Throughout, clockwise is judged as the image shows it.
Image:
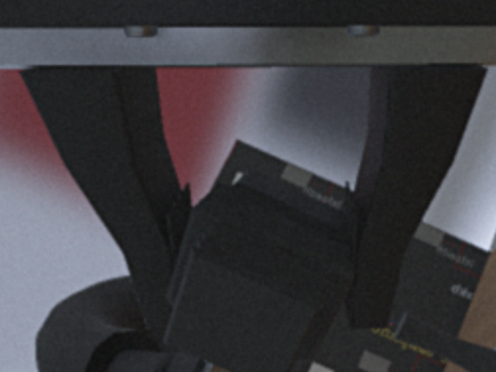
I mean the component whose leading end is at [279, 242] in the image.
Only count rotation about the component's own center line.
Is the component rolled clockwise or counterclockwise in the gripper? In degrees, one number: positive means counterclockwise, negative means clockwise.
-23
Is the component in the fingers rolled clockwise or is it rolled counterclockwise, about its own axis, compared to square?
Clockwise
